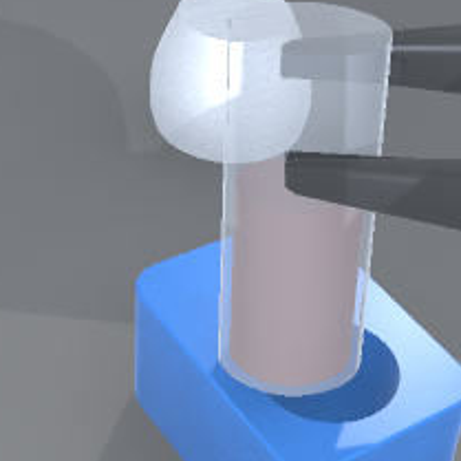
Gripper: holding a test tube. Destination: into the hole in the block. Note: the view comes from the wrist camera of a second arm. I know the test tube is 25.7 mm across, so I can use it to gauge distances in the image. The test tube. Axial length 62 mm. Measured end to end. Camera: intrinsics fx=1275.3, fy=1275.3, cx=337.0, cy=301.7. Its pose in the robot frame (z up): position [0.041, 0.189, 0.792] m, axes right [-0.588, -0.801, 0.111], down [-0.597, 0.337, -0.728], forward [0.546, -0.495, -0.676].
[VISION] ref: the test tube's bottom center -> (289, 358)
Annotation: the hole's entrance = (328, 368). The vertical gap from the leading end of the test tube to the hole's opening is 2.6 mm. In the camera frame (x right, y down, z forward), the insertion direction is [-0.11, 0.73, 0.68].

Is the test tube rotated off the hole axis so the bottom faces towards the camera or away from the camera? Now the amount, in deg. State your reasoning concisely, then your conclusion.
If it were straight, the test tube would be seen about 45° from end-on
It's seen about 57° from end-on
Its tail end leans 57 - 45 = 12° away from the camera, so its bottom points towards the camera
=> Towards, 12°
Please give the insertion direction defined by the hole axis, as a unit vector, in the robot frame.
[0.00, 0.00, -1.00]
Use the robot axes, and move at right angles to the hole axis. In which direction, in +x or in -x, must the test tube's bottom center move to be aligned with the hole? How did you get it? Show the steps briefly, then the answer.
Move right ≈ 7.3 mm, along [-0.66, -0.75, 0.00]
Move away from the camera ≈ 1.5 mm, along [0.75, -0.66, 0.00]
x: 7.3 × -0.66 + 1.5 × 0.75 = -3.7 mm
=> -x
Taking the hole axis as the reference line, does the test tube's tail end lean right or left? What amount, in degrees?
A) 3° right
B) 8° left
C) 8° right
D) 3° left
D
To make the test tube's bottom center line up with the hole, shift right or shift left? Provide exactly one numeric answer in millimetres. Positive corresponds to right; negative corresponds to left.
7.3
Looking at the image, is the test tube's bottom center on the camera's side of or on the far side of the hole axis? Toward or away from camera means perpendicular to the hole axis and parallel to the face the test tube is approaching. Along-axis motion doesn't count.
Camera's side
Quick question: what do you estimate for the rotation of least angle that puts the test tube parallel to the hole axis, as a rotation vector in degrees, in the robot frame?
[-6, -11, 0]
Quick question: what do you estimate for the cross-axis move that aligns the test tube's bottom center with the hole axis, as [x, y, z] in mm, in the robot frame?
[-3.7, -6.5, 0.0]
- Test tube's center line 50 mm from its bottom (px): (305, 99)
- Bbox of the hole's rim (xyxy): [256, 318, 400, 422]
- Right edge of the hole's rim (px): (400, 378)
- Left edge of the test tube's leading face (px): (225, 353)
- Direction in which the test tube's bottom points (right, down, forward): [-0.07, 0.86, 0.51]
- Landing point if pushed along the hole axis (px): (288, 368)
